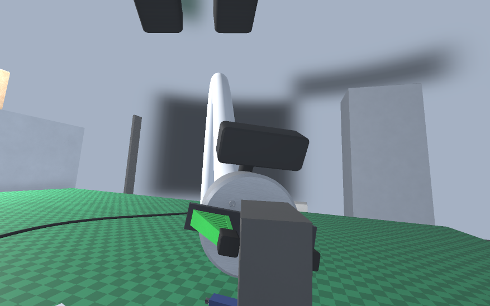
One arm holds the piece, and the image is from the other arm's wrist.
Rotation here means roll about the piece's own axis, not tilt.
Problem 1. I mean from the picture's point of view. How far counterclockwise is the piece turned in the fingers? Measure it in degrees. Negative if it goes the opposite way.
9

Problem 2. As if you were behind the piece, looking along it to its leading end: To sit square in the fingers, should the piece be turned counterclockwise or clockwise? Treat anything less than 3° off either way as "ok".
Counterclockwise

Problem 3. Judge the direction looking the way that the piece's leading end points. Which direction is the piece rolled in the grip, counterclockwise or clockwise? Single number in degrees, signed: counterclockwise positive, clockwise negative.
-9
